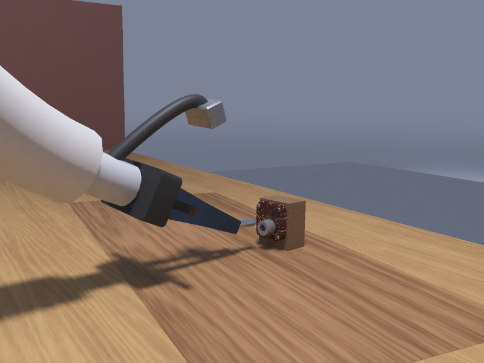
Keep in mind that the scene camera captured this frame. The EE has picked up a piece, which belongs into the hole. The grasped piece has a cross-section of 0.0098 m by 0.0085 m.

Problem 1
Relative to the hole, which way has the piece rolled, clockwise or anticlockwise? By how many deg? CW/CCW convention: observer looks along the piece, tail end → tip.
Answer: Hard to tell from this view: somewhere between 17 deg clockwise and 24 deg anticlockwise. I'd look again from closer, or from another side.

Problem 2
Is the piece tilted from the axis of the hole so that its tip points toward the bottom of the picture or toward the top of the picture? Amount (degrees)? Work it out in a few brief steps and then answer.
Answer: Tip at [254, 221]
10 mm back along its center line: [247, 222]
If it were straight, that would be at [247, 223]
The difference has a component of 0.4 px toward the top of the picture
At about 0.86 px/mm, that's 0.4 / 0.86 = 0.5 mm
Its tail end leans asin(0.5 / 10) = 3° that way, so its tip points toward the bottom of the picture
So: Down, 3 deg

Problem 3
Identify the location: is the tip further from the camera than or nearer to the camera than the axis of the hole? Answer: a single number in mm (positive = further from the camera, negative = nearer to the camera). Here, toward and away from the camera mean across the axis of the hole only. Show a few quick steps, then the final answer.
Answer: Tip at [254, 221], hole at [262, 228]
Gap along the axis ≈ 5.0 mm
Pushed straight in, it lands at [257, 221]
Its miss has a component of 3.7 px further from the camera
Scale that way ≈ 0.58 px/mm
Offset = 3.7 / 0.58 = 6.4 mm
So: 6.4

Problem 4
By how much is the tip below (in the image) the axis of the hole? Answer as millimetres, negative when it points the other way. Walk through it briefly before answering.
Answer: Tip at [254, 221], hole at [262, 228]
Gap along the axis ≈ 5.0 mm
Pushed straight in, it lands at [257, 221]
Its miss has a component of 8.3 px toward the top of the picture
Scale that way ≈ 0.85 px/mm
Offset = 8.3 / 0.85 = 9.8 mm
So: -9.8

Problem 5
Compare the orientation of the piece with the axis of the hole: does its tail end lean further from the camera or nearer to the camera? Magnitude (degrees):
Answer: Further, 7 deg
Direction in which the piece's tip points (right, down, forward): [0.82, -0.08, 0.57]
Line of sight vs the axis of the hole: 47 deg
